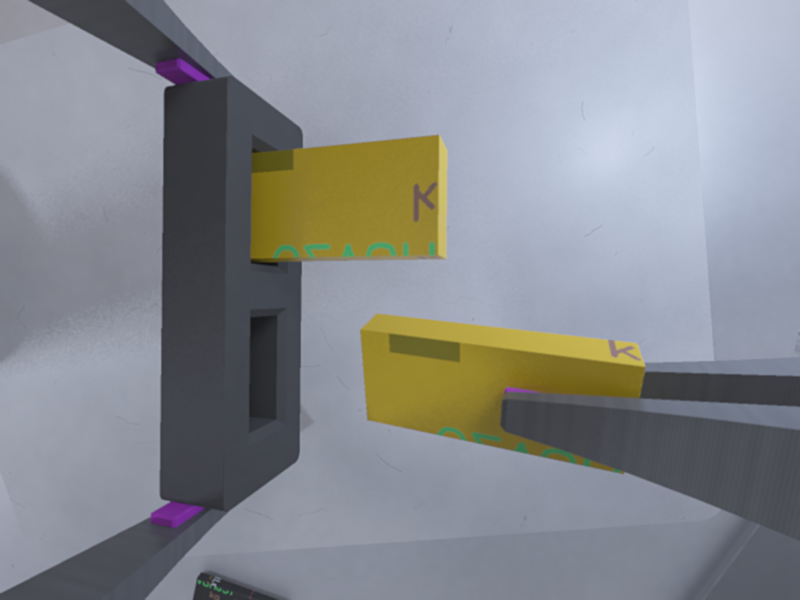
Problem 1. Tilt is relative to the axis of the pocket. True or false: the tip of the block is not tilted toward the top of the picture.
False

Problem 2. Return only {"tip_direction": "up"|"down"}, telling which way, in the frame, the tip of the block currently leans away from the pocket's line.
{"tip_direction": "up"}

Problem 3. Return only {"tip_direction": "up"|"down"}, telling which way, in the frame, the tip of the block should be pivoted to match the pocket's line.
{"tip_direction": "down"}

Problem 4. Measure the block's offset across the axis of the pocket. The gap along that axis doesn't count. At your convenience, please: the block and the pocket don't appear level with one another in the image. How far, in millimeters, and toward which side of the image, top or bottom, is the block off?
Toward the top, 3.0 mm

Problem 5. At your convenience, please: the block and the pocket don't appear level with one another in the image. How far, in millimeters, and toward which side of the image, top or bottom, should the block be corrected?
Toward the bottom, 3.0 mm

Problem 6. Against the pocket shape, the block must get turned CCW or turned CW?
CW

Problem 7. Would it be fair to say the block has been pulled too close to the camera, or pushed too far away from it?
pushed

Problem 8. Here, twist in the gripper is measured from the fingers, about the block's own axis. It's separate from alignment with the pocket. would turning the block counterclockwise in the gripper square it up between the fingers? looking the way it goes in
no

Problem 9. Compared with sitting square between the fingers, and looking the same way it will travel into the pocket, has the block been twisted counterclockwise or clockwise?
counterclockwise

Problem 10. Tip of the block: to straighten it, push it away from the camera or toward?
Toward
